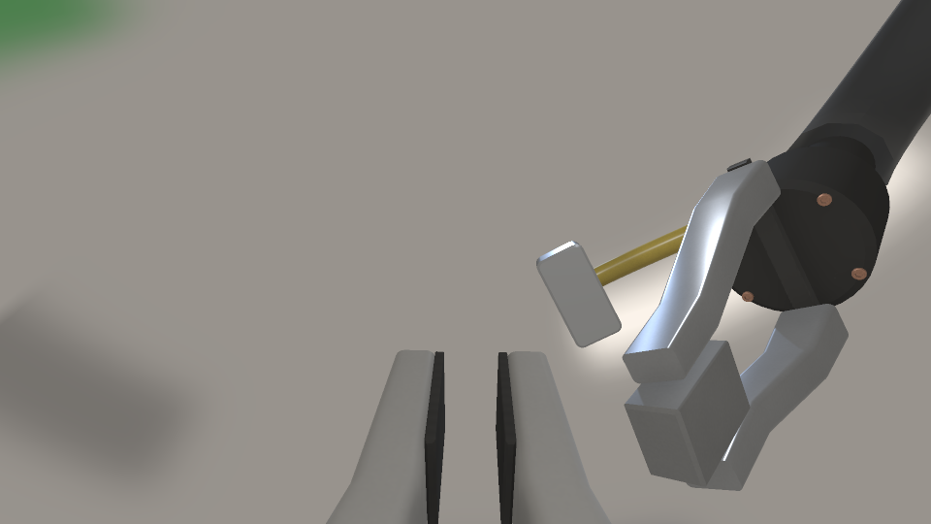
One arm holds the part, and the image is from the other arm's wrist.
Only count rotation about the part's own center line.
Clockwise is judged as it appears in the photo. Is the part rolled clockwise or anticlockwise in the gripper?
clockwise
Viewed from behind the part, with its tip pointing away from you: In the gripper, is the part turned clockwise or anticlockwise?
anticlockwise
